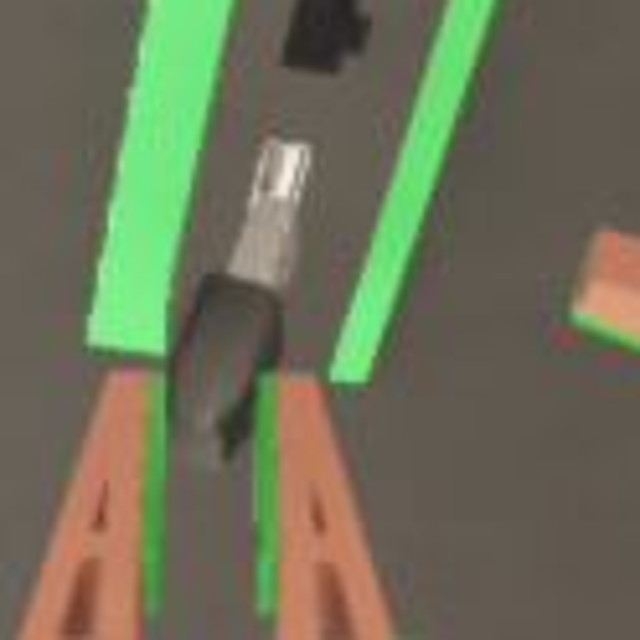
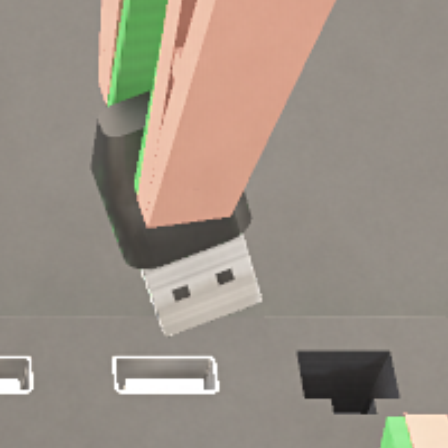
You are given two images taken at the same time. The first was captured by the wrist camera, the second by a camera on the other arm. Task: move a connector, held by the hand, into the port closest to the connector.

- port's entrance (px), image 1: (277, 187)
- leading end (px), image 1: (278, 225)
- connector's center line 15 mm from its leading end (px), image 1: (236, 333)
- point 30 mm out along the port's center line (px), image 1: (285, 352)
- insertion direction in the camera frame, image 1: [0.01, -0.63, 0.77]
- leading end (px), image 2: (209, 309)
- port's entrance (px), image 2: (165, 374)
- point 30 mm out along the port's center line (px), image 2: (205, 224)
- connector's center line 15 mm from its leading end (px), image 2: (178, 211)
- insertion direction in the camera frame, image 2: [-0.07, 0.57, 0.82]
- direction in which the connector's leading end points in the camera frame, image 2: [0.31, 0.72, 0.62]
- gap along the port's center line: 12.5 mm
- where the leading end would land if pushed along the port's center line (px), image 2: (192, 367)
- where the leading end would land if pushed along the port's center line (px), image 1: (275, 163)

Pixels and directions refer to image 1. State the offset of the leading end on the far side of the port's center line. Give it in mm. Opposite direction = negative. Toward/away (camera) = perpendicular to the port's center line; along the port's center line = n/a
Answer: -3.6

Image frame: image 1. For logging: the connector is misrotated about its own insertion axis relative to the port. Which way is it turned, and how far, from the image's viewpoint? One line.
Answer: counterclockwise 10 degrees

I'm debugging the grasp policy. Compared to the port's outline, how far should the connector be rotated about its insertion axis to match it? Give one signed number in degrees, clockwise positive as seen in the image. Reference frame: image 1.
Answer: 10°

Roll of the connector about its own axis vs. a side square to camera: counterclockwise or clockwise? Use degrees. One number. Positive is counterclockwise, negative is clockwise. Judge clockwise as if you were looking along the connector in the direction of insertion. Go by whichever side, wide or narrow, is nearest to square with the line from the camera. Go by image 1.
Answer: 12

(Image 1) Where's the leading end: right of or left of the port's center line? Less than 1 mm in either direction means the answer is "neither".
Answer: neither

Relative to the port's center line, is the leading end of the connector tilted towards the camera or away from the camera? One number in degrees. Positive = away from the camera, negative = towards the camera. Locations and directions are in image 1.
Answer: -18

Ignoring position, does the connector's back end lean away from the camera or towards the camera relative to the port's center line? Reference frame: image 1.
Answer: away

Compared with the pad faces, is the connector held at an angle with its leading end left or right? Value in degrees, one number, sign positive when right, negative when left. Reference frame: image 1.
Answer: 18

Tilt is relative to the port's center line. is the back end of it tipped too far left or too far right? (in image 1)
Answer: left

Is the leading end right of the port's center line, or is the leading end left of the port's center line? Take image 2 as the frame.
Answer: right
